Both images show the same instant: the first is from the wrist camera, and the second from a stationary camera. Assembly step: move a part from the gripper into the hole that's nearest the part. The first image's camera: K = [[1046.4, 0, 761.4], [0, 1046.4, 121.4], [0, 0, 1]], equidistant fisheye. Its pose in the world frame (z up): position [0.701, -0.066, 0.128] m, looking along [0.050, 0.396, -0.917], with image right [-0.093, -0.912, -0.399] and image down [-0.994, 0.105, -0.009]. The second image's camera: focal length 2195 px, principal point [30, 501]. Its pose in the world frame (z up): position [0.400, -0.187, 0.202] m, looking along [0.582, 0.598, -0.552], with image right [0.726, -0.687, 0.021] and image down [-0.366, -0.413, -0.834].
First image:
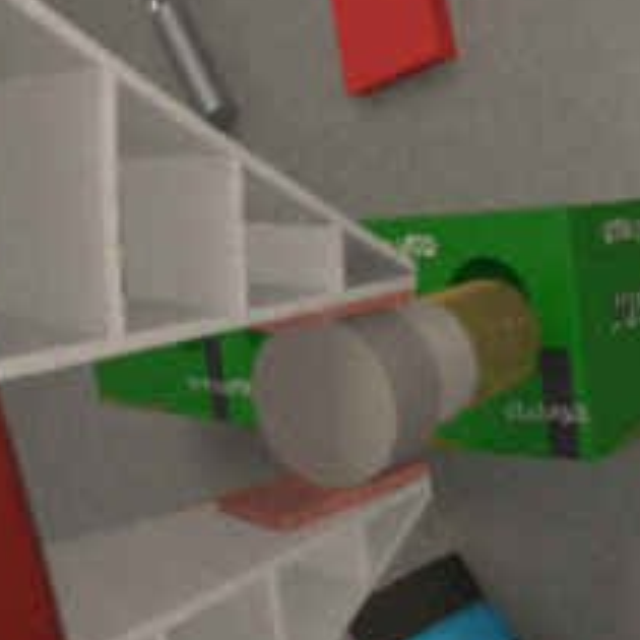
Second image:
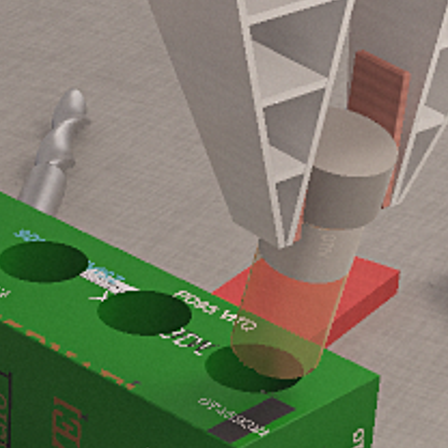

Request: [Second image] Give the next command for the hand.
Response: Swing the part's tail end 9° left and 9° farther from the camera, pivoting on its tip. Move the part 3.4 mm left and 5.5 mm farther from the camera. Then slide it straight in.

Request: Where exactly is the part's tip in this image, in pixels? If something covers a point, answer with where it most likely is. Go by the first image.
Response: [492, 333]

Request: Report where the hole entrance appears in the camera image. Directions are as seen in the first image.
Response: [488, 313]

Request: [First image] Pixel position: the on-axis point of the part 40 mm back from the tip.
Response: [354, 389]

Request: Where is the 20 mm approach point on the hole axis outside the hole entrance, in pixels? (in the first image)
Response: [405, 332]

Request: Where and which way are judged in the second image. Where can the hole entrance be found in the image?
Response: [254, 367]

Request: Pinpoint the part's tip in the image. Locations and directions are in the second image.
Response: [274, 351]

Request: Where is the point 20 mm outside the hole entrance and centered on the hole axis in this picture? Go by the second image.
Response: [262, 273]

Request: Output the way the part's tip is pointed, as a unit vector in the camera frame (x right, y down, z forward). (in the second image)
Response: [-0.16, 0.71, 0.68]

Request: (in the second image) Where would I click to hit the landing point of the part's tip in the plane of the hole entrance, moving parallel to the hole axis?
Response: [271, 383]

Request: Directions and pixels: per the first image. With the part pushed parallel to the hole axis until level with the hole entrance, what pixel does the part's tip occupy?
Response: [519, 326]

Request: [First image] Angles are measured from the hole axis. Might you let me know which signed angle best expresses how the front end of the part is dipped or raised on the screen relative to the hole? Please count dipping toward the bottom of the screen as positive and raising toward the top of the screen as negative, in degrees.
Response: -4°

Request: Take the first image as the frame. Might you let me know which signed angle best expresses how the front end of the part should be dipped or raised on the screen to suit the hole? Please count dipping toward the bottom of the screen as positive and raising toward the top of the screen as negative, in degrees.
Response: +4°
